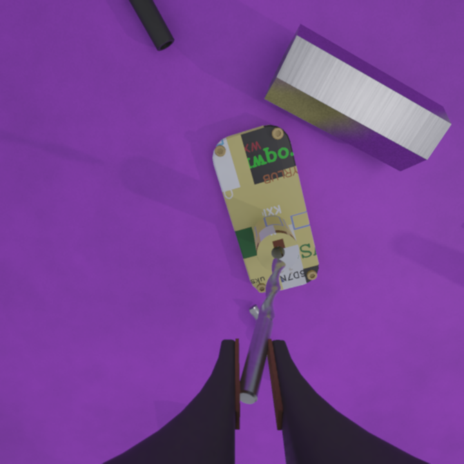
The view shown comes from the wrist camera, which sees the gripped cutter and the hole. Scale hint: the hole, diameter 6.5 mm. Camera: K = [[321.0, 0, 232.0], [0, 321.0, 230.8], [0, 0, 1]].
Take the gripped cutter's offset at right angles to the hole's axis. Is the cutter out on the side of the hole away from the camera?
Yes
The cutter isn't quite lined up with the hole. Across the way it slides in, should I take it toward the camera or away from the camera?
toward
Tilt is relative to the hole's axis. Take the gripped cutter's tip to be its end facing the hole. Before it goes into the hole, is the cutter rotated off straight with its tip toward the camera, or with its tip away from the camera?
It's rotated with its tip toward the camera.
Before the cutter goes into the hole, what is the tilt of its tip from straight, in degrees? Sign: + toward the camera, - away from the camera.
+7°
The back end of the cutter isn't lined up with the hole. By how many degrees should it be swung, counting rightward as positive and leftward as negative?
+18°
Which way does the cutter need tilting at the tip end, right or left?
Left
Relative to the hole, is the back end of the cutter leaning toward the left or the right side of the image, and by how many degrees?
Toward the left side, 18 degrees
